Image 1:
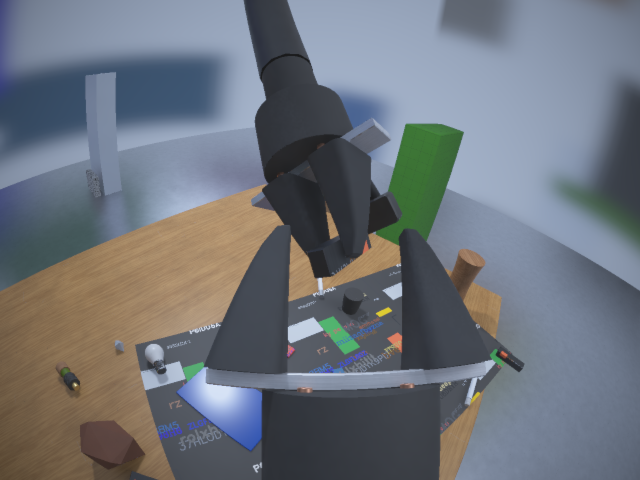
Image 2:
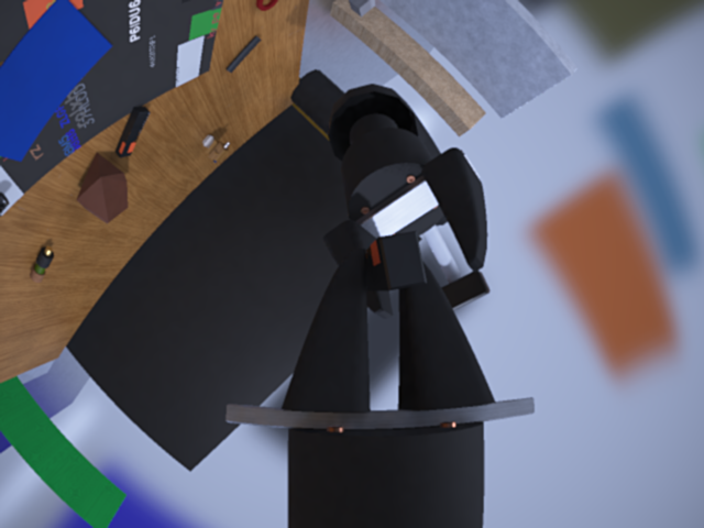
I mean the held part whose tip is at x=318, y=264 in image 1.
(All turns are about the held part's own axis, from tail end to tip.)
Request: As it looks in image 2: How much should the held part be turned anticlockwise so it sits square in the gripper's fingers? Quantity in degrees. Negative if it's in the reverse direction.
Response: -12
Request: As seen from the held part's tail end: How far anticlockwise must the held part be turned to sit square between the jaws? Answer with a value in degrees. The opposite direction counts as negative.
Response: -12
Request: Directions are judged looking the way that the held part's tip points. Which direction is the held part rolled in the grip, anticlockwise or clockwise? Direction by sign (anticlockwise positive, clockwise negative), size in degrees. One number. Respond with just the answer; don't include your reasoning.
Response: 12
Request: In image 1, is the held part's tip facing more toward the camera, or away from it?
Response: Toward
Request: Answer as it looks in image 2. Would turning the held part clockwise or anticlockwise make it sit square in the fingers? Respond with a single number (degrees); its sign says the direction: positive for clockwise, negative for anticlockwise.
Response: 12
